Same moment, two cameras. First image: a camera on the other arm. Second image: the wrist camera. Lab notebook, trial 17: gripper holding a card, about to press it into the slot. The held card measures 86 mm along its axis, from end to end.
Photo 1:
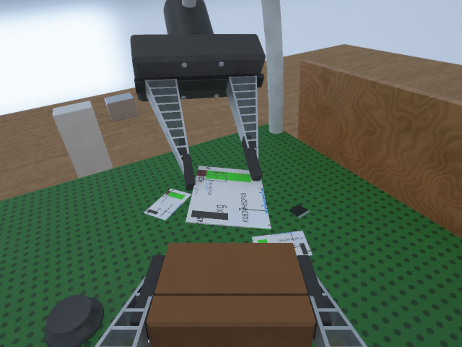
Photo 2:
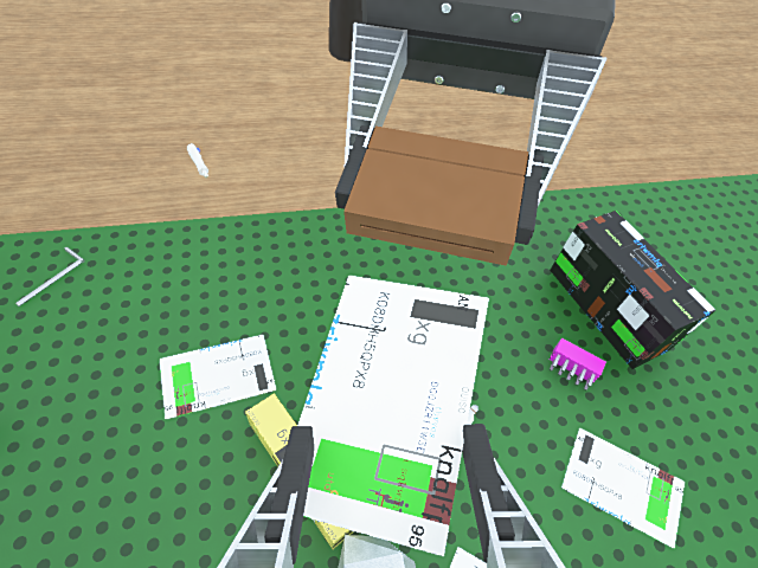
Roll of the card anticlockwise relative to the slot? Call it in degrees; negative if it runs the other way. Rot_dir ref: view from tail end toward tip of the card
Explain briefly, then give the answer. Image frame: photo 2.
Across its tip, its midline runs from (352,276) to (484,297)
Matched to the slot, that would run from (351,272) to (484,301)
So it's rolled about 6° anticlockwise
Final answer: 6

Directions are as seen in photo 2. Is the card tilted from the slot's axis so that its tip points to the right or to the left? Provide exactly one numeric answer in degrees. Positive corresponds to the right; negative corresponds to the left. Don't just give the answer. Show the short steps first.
Tip at (416,286)
50 mm back along its center line: (383,413)
If it were straight, that would be at (383,413)
The difference has a component of 0.0 px to the right
At about 3.03 px/mm, that's 0.0 / 3.03 = 0.0 mm
Its tail end leans asin(0.0 / 50) = 0° that way
Final answer: 0

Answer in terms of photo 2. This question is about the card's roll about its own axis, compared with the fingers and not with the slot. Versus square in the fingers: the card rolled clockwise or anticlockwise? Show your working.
Across its tip, its midline runs from (352,276) to (484,297)
Square in the fingers, that would run from (351,272) to (484,301)
So it's rolled about 6° anticlockwise
Final answer: Anticlockwise
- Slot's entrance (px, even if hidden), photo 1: (230,253)
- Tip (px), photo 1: (228,225)
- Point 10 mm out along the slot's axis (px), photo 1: (230,242)
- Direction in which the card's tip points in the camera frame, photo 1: [0.00, 0.43, -0.90]
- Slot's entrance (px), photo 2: (425,238)
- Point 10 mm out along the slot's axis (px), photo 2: (420,258)
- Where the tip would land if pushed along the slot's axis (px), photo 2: (429,236)
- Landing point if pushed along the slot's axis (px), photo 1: (228,250)

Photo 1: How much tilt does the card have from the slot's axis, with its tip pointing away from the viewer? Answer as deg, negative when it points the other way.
0

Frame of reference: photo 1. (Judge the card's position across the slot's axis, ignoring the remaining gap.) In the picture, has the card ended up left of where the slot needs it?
Yes

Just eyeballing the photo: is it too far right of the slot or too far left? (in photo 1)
It's too far left.

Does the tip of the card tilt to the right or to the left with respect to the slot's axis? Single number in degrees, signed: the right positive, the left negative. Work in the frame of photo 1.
0
